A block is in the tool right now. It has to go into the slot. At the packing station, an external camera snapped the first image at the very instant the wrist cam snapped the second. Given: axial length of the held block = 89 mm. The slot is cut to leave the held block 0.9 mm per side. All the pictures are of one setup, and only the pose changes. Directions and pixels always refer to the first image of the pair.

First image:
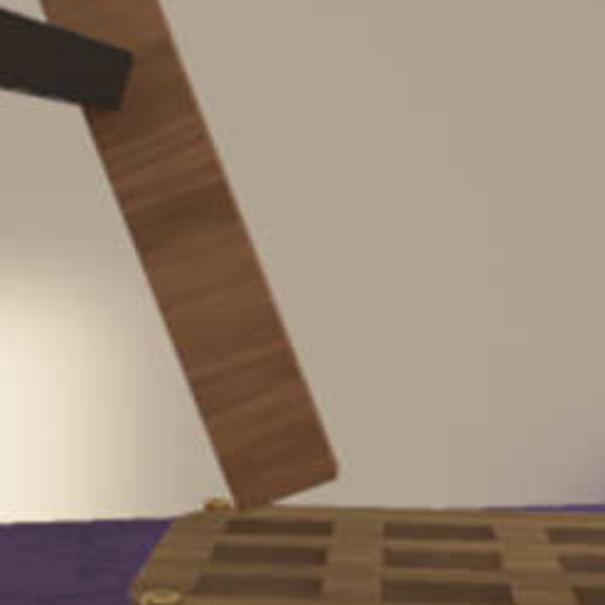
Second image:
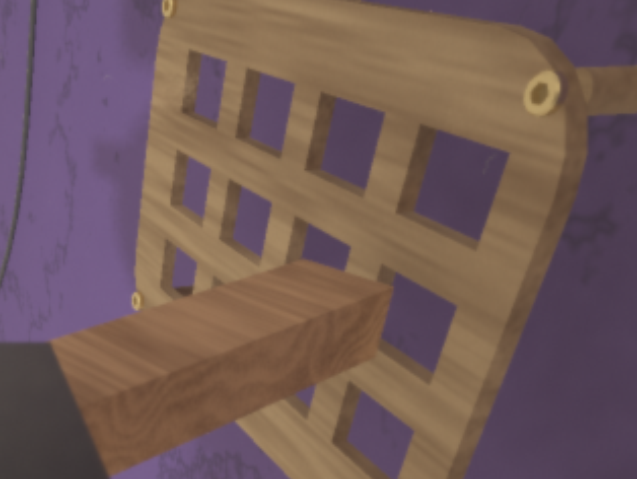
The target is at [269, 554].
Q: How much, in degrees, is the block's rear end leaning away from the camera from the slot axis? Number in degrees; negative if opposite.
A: 1

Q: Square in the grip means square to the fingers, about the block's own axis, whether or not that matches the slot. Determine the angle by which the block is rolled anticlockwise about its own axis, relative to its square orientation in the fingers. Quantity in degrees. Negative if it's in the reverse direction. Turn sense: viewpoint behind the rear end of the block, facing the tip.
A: 0

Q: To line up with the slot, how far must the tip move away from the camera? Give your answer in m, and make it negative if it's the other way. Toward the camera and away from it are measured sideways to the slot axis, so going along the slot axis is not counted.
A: 0.002

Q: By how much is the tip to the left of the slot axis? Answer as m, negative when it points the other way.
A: -0.003
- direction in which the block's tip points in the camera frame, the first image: [0.36, 0.93, 0.02]

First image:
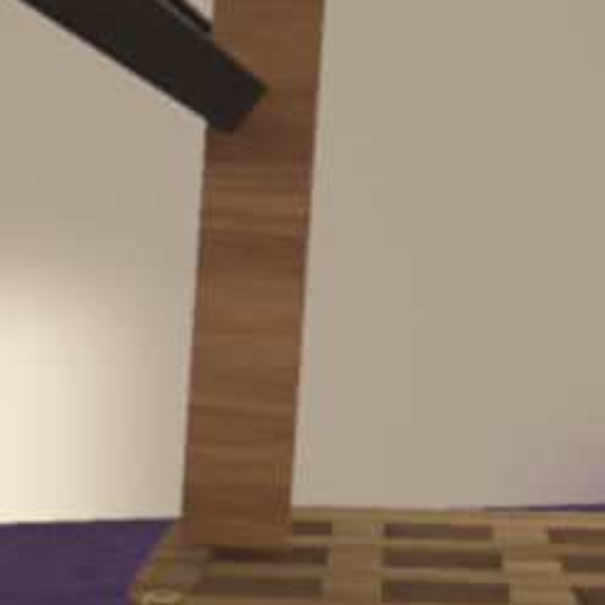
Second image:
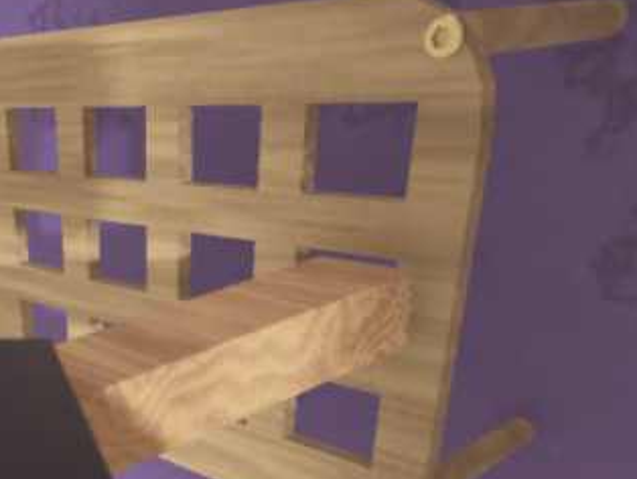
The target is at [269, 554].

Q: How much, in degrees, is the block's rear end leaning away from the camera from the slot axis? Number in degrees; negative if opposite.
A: 2

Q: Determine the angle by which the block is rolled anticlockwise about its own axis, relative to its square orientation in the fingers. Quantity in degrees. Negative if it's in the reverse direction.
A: 8

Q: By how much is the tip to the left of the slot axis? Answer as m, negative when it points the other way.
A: 0.005
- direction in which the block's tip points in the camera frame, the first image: [-0.06, 1.00, 0.06]

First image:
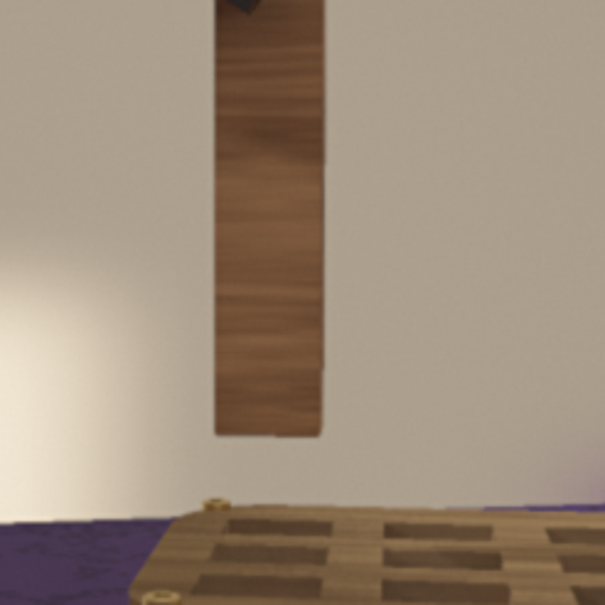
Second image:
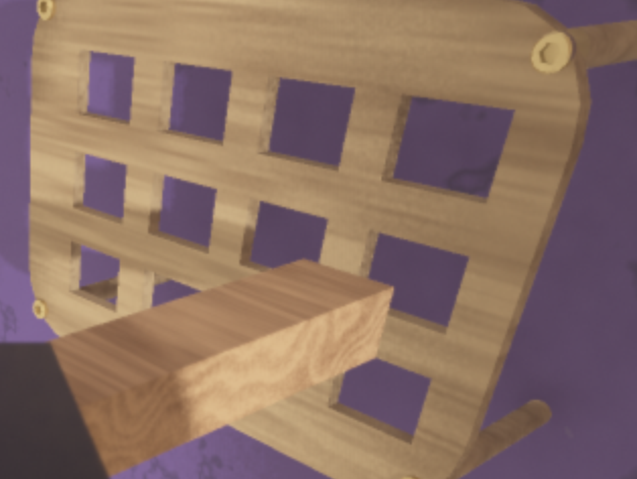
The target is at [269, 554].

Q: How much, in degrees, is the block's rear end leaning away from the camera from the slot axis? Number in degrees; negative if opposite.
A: 0

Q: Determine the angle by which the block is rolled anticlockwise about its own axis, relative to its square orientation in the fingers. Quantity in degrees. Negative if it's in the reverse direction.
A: 0

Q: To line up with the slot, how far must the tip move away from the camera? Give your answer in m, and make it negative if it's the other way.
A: 0.000

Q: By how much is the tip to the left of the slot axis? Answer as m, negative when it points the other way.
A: 0.000
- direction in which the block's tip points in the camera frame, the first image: [0.01, 1.00, 0.08]

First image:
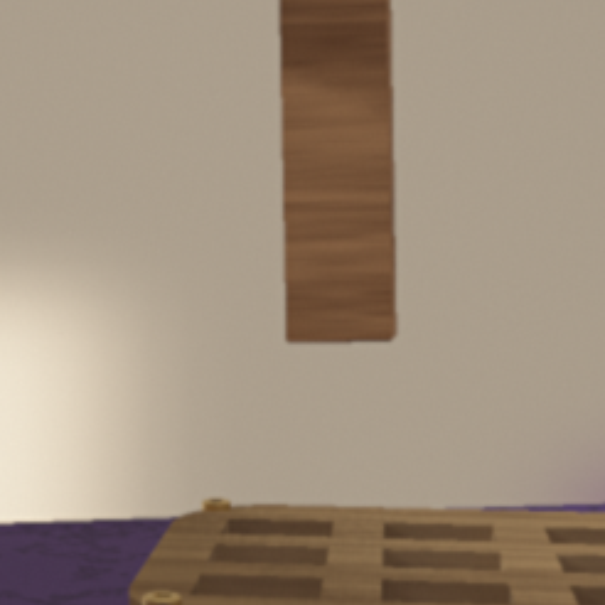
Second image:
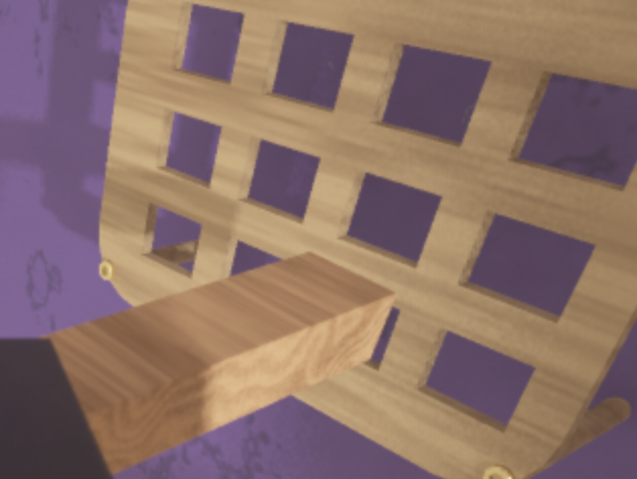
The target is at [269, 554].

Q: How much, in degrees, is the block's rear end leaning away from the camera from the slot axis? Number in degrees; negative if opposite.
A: 1

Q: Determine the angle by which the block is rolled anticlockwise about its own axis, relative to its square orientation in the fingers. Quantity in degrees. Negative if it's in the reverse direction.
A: -8

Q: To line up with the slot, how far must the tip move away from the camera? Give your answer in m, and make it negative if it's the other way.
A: -0.003

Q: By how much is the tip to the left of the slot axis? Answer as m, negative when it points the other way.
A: -0.010
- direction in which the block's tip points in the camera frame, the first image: [0.03, 1.00, 0.06]
